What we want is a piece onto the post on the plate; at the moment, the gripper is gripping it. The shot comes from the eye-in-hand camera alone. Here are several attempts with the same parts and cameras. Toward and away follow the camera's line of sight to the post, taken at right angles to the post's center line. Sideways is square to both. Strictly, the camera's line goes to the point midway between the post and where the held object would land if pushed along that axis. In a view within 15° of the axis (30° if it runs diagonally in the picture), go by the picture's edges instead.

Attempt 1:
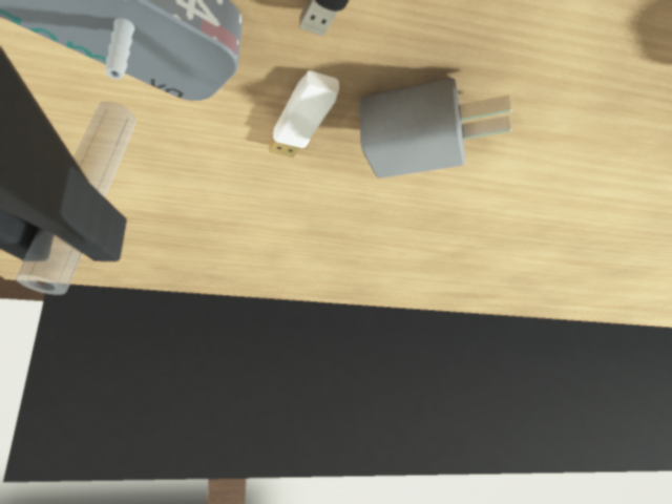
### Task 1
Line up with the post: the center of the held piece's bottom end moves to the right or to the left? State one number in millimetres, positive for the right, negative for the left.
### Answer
-2.6
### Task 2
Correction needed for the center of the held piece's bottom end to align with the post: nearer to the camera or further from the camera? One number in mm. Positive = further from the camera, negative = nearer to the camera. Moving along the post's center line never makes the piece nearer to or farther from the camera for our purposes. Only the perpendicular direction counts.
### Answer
-4.5
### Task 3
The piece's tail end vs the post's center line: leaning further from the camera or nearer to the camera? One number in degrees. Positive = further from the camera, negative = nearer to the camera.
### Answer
-5
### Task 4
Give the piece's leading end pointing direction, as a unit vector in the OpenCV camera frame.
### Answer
[0.10, -0.87, 0.48]

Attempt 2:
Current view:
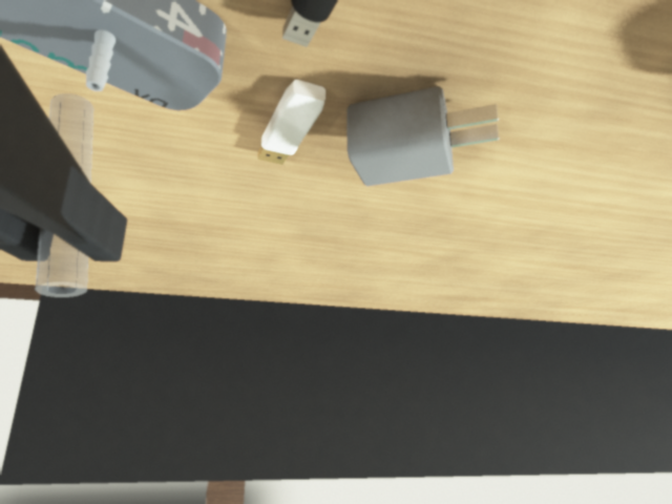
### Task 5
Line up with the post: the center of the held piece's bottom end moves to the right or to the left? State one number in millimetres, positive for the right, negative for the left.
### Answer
+3.9
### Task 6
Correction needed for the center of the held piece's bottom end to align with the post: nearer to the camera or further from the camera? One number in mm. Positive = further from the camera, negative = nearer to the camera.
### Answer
-2.8
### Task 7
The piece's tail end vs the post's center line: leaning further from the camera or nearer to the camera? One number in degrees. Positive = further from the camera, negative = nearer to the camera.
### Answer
-7
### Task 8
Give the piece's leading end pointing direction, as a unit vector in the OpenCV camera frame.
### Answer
[-0.16, -0.91, 0.38]

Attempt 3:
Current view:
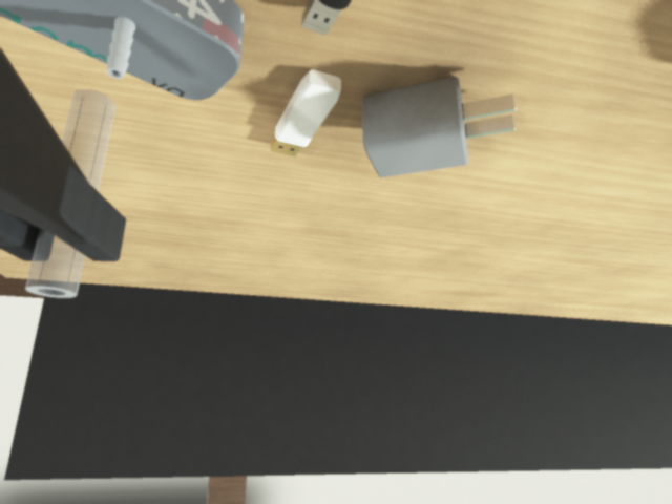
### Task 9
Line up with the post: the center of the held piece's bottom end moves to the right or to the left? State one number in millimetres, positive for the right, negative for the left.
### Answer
+3.3
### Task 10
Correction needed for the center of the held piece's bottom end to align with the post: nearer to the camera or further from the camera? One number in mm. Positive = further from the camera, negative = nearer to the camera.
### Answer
-2.4
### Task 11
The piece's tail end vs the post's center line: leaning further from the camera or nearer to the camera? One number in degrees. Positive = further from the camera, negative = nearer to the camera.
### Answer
0
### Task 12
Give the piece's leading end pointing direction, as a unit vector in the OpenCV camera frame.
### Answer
[0.02, -0.94, 0.34]

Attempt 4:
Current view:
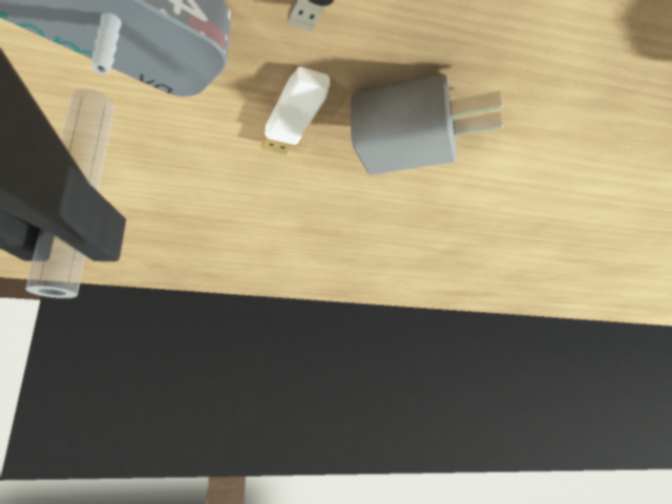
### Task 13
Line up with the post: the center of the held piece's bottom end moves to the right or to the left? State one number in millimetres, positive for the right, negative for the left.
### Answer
0.0
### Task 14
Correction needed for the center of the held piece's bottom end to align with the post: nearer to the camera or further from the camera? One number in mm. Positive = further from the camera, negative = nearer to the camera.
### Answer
0.0
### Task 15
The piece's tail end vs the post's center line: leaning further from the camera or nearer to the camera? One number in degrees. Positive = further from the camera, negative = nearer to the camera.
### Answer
0
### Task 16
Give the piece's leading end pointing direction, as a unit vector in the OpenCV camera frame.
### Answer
[0.01, -0.94, 0.34]

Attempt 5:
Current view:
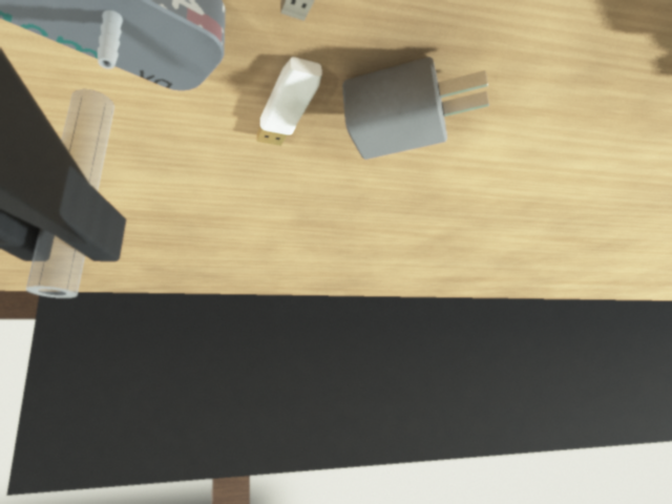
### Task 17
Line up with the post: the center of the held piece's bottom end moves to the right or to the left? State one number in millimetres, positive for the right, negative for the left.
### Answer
+1.7
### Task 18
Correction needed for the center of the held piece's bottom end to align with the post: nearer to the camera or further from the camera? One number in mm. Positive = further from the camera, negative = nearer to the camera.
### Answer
+3.5
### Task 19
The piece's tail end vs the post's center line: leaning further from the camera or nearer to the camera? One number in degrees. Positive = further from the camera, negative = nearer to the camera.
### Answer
+2
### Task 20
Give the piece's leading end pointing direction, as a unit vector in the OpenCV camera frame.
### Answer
[0.01, -0.94, 0.34]

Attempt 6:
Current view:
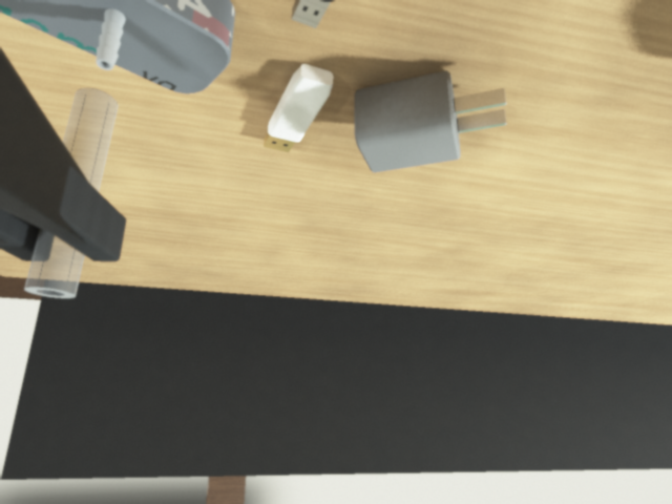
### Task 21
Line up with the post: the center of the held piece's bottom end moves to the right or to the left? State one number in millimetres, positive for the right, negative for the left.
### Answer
0.0
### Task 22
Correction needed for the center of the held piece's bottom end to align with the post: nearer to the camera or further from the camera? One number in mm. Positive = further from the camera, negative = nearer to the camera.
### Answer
0.0
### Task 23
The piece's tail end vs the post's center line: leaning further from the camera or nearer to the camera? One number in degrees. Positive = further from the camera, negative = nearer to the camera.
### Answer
+2
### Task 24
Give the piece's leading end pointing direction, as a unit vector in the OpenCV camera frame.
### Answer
[0.04, -0.95, 0.32]

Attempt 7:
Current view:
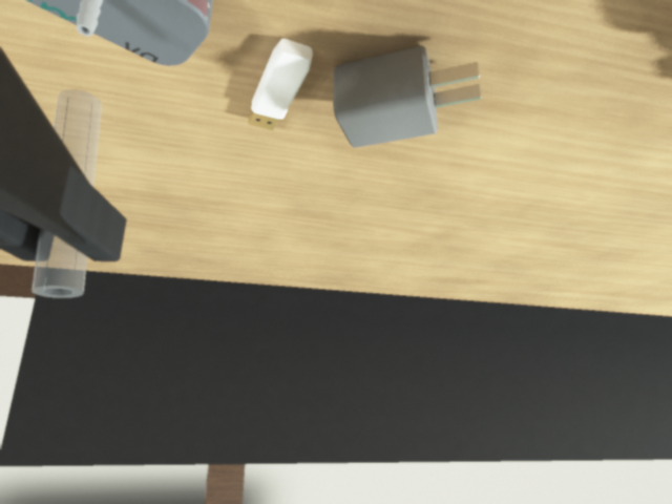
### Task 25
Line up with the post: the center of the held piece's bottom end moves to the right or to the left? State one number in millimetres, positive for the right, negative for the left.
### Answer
-2.7
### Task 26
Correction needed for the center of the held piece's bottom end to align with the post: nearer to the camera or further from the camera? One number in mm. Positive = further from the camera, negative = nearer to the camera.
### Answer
+2.1
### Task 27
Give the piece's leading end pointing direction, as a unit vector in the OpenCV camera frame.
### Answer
[-0.09, -0.94, 0.34]

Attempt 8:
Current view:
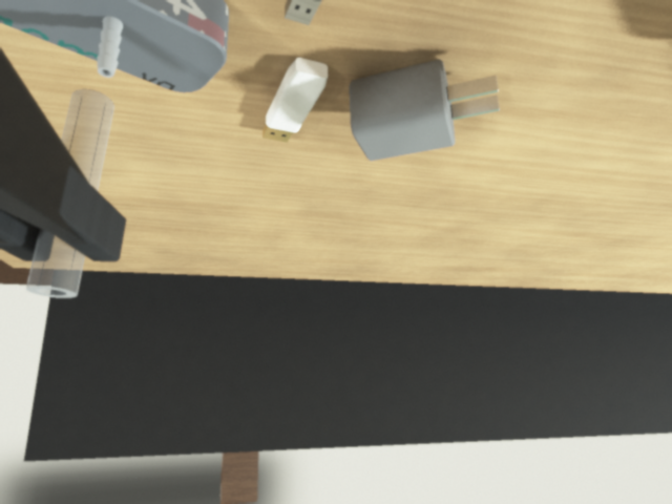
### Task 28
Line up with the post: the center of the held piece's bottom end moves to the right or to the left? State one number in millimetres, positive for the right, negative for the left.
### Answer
+1.8
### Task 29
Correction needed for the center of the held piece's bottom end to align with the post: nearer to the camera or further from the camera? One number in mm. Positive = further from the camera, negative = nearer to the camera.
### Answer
+3.9
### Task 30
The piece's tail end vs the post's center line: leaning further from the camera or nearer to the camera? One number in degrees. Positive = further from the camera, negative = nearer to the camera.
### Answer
-2
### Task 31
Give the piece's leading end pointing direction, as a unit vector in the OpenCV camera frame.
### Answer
[0.01, -0.94, 0.34]
